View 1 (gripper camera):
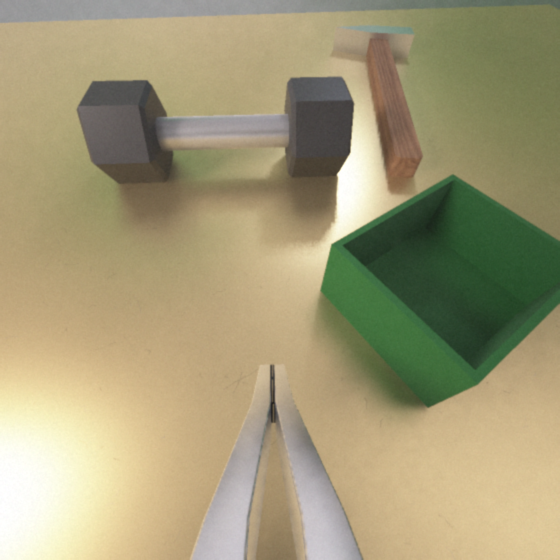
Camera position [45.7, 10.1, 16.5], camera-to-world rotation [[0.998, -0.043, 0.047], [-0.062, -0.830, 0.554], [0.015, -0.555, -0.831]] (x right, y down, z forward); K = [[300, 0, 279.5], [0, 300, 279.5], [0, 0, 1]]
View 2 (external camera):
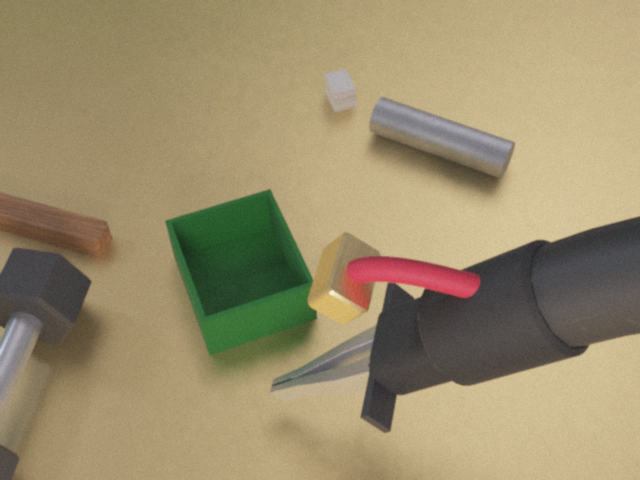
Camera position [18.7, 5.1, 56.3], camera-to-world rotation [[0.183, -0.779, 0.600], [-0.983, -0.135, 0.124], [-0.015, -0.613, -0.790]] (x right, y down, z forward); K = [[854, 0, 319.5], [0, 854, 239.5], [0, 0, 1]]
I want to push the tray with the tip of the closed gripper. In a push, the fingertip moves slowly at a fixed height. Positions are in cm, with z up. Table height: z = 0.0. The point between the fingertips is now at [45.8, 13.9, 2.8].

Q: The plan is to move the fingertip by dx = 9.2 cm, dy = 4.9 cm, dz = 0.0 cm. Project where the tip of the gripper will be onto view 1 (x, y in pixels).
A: [434, 281]

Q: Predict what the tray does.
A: It slides along with almost no turn.

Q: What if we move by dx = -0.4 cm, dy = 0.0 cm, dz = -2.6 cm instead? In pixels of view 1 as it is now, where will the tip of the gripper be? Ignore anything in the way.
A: [264, 394]

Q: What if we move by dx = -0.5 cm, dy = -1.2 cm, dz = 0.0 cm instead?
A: [261, 409]

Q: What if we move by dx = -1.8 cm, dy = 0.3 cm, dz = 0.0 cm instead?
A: [231, 376]

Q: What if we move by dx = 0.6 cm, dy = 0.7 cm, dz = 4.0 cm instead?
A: [289, 325]
